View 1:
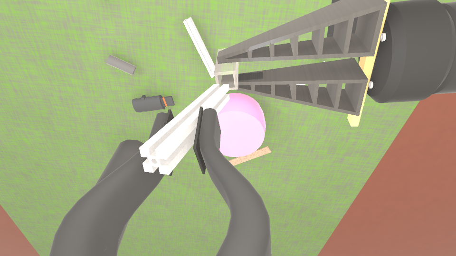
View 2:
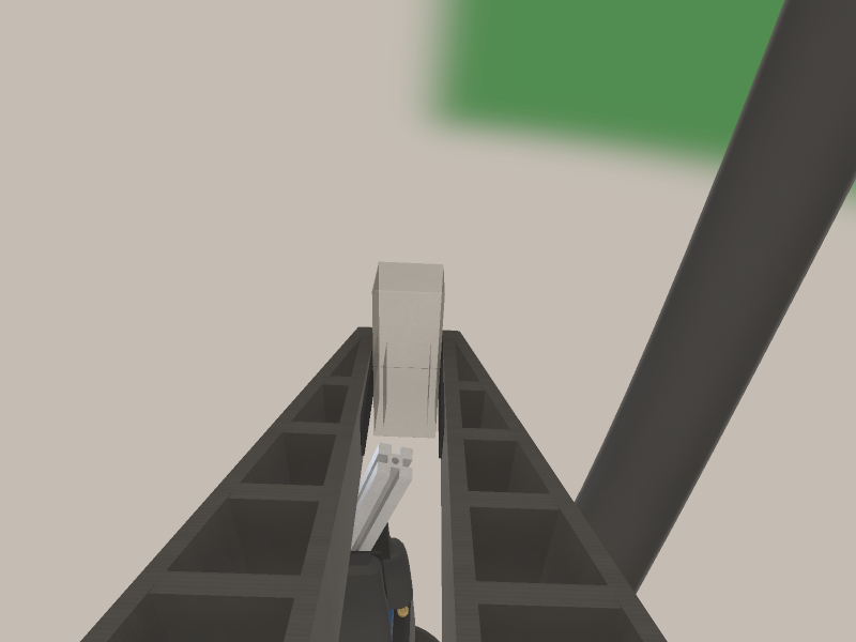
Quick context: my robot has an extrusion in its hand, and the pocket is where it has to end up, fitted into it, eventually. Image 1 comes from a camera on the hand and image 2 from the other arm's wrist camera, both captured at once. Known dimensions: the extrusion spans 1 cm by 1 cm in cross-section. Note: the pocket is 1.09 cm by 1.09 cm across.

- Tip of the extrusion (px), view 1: (221,91)
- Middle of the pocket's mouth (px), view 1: (226,81)
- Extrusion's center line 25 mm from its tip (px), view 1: (209,104)
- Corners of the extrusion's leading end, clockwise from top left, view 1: (213,83), (228,84), (229,99), (214,98)
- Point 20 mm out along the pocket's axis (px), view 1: (224,97)
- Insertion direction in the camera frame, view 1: [0.06, -0.65, 0.76]
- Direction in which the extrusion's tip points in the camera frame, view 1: [0.28, -0.41, 0.87]
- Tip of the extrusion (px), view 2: (395,460)
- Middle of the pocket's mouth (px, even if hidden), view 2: (406,417)
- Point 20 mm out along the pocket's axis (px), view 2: (404,473)
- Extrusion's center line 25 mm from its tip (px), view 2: (372,504)
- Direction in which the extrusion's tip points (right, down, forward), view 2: [0.32, -0.71, -0.62]
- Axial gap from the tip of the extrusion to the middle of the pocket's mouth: 17 mm
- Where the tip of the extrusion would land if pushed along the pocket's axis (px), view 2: (396,413)
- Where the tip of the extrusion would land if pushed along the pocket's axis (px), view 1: (223,78)
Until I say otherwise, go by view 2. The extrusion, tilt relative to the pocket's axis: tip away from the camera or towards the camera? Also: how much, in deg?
11 deg towards
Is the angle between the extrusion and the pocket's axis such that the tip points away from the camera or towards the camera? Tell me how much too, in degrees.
11 deg towards
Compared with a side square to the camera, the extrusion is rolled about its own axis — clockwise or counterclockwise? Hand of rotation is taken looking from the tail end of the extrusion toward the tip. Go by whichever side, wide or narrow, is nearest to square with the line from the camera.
Clockwise
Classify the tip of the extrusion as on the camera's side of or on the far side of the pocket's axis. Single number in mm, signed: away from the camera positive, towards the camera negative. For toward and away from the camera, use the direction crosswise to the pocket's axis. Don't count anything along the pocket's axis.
2
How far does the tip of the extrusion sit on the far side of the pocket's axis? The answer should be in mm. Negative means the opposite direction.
2
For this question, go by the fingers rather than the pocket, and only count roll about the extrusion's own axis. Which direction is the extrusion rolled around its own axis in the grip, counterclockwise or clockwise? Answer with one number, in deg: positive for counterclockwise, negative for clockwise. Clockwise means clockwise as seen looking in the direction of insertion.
-4
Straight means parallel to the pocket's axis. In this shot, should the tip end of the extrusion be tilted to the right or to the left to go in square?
It should be tilted to the left.
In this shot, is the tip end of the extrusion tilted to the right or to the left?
It's tilted to the right.
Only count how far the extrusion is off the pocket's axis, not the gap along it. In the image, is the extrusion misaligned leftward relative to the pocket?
Yes
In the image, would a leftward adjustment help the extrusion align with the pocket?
No
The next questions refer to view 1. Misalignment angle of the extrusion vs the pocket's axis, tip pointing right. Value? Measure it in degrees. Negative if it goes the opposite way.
14
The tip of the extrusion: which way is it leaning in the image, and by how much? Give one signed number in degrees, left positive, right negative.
-14°
